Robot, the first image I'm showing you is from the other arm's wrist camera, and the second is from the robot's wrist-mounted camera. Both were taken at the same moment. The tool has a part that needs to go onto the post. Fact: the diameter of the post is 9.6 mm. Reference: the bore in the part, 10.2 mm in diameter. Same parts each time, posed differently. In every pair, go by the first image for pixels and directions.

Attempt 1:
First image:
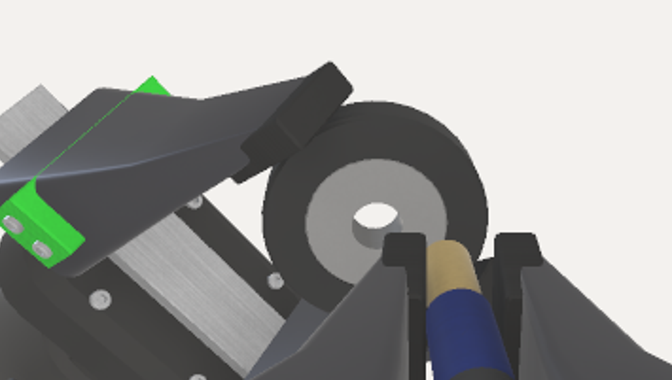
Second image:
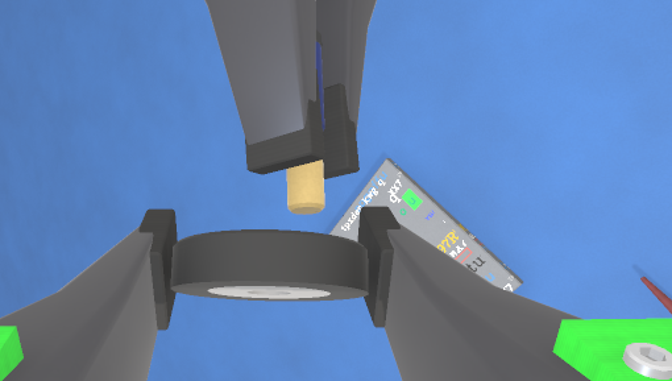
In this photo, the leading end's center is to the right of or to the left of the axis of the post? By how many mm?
Left, 12.1 mm

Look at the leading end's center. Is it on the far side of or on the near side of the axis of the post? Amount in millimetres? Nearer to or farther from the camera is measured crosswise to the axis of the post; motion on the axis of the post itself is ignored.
Near side, 4.3 mm

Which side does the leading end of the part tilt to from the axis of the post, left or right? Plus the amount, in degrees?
Right, 1°
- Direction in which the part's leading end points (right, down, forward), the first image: [0.11, 0.46, -0.88]

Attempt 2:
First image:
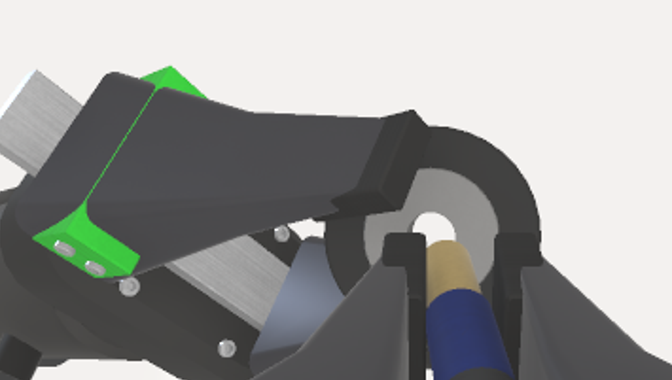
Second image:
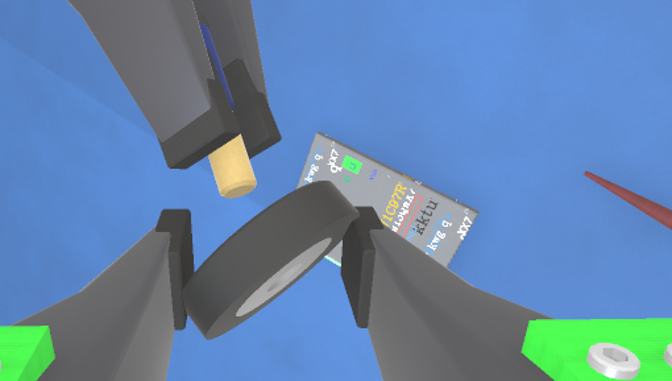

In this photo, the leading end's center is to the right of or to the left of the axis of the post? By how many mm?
Left, 1.7 mm

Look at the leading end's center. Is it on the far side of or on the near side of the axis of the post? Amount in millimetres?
Far side, 0.8 mm

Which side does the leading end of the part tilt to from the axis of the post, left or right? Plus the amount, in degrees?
Left, 7°
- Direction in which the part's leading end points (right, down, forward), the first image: [-0.10, 0.13, -0.99]

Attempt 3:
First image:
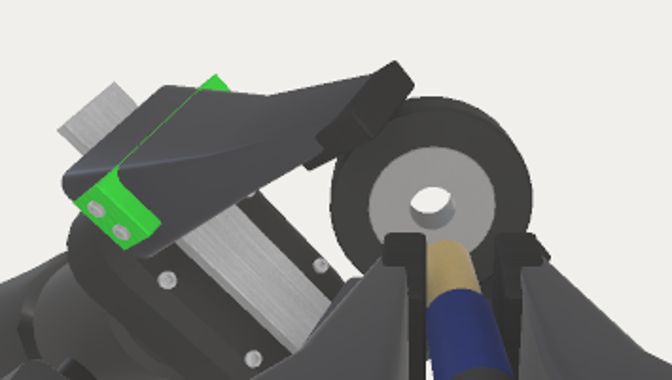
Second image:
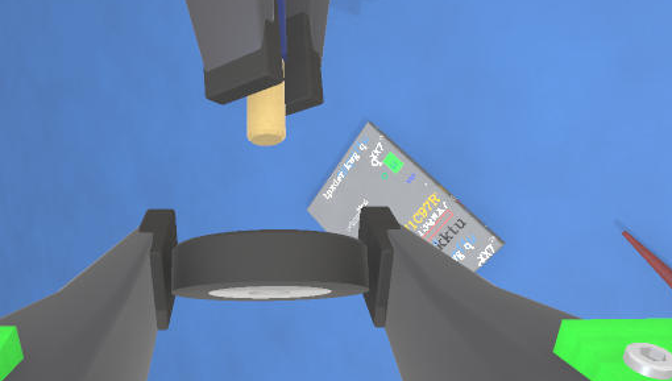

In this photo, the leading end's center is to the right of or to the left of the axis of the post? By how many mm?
0.0 mm

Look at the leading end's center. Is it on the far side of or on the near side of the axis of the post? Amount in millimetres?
0.0 mm

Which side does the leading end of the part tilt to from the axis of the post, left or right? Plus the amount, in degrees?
0°
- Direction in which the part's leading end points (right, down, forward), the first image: [0.09, 0.43, -0.90]

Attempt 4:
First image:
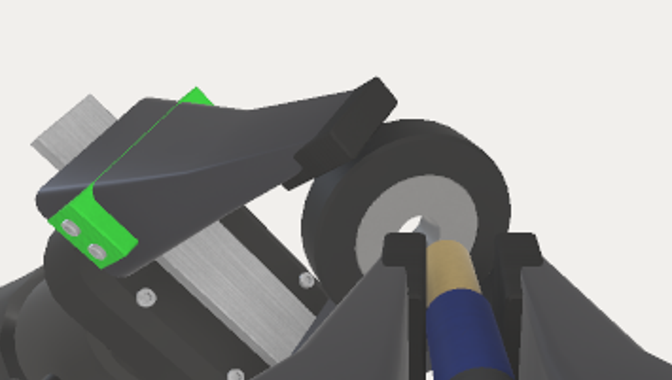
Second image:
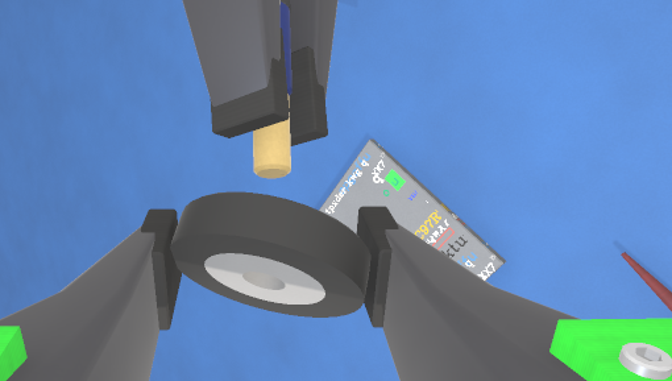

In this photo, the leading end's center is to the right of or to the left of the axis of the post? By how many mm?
Left, 4.2 mm

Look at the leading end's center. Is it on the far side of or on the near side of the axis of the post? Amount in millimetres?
Far side, 2.1 mm

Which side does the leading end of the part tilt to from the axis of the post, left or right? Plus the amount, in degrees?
Right, 18°
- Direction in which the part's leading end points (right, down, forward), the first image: [0.41, 0.47, -0.78]
